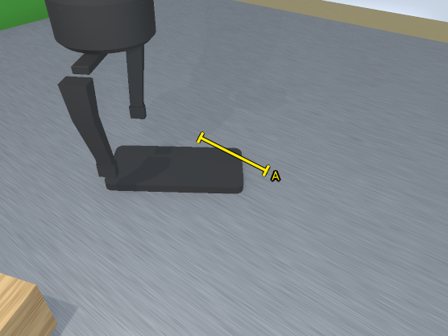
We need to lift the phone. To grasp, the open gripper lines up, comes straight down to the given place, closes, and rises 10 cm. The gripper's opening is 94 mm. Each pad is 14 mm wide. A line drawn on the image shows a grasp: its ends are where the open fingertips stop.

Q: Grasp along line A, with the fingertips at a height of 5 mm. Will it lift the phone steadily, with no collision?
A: No.
